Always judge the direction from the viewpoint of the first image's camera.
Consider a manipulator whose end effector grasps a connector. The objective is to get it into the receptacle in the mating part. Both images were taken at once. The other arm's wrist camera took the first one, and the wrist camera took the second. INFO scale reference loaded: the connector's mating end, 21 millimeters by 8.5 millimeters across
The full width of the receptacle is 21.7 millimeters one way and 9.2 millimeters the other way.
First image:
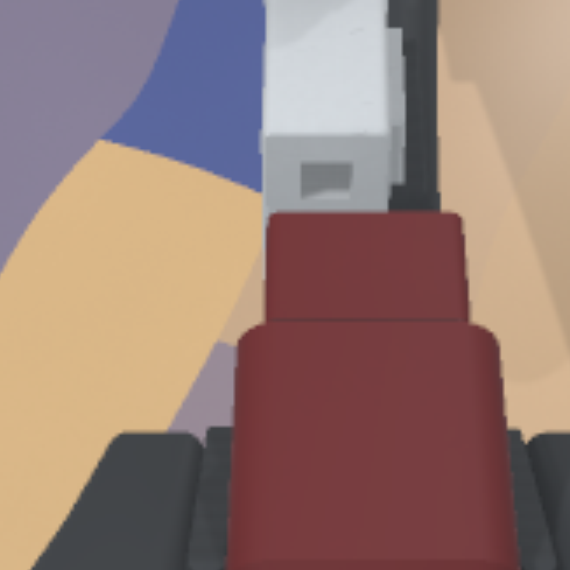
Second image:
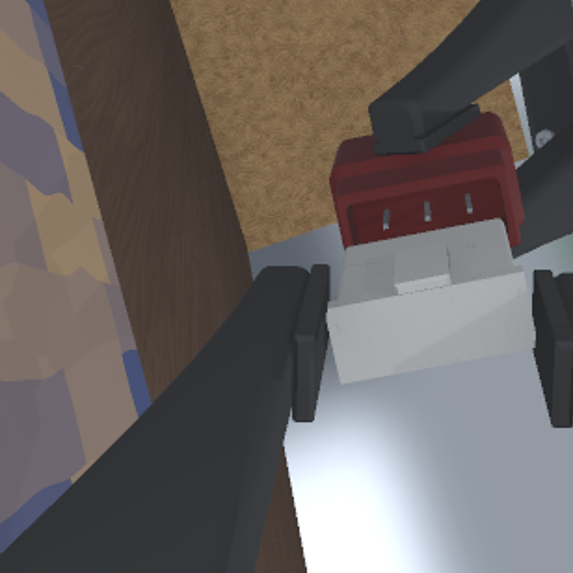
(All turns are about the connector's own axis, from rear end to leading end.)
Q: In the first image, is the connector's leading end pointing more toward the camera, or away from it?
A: Toward
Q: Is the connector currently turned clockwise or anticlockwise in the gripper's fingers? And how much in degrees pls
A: Clockwise, 12.7 degrees
